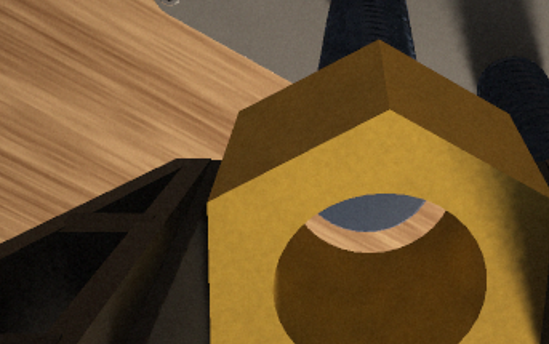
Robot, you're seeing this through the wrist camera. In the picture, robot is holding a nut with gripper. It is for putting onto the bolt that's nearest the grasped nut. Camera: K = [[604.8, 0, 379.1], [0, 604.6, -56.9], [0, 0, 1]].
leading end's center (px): (372, 180)
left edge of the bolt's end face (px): (302, 175)
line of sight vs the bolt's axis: 34°
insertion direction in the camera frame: [-0.01, -0.22, 0.97]
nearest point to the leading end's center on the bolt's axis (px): (366, 223)
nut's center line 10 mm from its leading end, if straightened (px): (372, 238)
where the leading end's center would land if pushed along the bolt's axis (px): (372, 137)
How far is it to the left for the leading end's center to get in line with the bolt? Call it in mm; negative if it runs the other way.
+0.8
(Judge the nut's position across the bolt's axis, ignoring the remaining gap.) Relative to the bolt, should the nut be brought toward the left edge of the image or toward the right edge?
It should be brought toward the left edge.
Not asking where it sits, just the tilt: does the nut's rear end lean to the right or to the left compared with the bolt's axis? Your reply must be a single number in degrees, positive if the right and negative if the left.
+3
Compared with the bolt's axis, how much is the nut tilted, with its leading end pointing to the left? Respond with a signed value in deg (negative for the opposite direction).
+3
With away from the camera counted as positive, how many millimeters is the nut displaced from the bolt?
-6.0 mm
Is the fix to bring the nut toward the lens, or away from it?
Away from the lens, 6.0 mm.
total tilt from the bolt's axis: 3°
